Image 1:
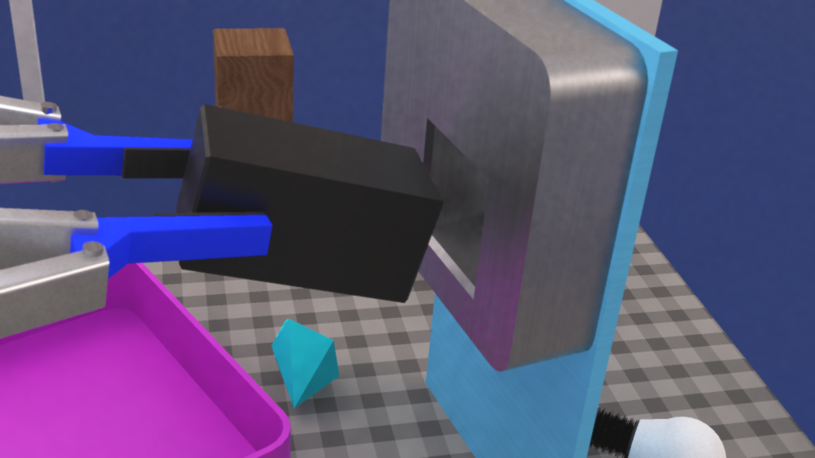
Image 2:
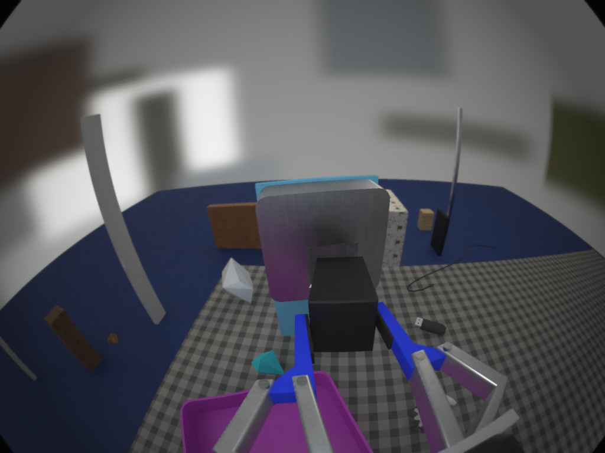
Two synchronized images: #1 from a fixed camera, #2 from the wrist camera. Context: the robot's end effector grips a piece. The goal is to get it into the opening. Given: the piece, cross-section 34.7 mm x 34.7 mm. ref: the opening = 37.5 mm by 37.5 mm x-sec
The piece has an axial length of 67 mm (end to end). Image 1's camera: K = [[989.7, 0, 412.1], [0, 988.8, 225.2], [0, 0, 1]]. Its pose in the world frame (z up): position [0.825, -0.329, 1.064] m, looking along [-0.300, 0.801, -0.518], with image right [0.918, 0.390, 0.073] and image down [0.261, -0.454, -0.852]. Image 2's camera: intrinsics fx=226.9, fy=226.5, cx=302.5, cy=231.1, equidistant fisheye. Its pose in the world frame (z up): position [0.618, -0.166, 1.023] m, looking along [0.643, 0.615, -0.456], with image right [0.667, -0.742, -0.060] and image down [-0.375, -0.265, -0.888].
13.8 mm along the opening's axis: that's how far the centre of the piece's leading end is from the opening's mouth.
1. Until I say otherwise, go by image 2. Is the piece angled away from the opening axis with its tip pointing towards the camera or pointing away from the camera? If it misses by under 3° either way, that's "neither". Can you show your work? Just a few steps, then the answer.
If it were straight, the piece would be seen about 41° from end-on
It's seen about 24° from end-on
Its tail end leans 41 - 24 = 17° towards the camera, so its tip points away from the camera
=> Away

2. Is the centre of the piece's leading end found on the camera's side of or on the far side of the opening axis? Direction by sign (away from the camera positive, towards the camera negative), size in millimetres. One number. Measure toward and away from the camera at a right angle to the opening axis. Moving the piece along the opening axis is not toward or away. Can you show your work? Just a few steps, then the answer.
Image 2: tip at (340, 277), opening at (332, 266)
Image 1: tip at (412, 224), opening at (449, 207)
Let g be the gap along the axis, d the offset away from image 2's camera, and s the offset to the right in image 2
s ≈ 2.4 mm
In image 2 it looks 10.5 mm out along the axis: 0.61 g + 0.79 d - 0.01 s = 10.5
In image 1 it looks 11.8 mm out along the axis: 0.91 g + 0.12 d - 0.4 s = 11.8
Solving: g = 13.7 mm, d = 2.8 mm
=> 2.8

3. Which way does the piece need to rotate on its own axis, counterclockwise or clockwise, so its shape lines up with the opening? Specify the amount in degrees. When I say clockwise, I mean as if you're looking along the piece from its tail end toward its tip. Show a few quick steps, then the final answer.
Across its tip, its midline runs from (319, 278) to (360, 276)
Matched to the opening, that would run from (319, 277) to (360, 277)
So it's rolled about 0°
=> 0°

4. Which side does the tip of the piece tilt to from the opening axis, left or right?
Right

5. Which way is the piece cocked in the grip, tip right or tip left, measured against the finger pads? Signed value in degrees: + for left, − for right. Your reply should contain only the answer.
-11

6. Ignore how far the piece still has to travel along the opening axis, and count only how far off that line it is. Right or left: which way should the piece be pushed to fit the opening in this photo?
It should be pushed to the left.
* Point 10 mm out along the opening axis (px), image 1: (420, 211)
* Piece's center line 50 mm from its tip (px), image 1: (249, 194)
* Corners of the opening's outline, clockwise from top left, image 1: (429, 126), (484, 182), (471, 290), (420, 228)
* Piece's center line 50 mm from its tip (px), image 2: (342, 312)
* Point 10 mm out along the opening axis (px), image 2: (335, 273)
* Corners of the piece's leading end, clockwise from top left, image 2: (318, 258), (361, 257), (360, 295), (320, 296)
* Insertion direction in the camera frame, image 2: [-0.09, -0.45, 0.89]
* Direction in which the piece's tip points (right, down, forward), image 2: [0.13, -0.22, 0.97]
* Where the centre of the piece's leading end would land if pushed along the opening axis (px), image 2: (336, 267)
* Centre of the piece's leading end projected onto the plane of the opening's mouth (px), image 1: (453, 217)
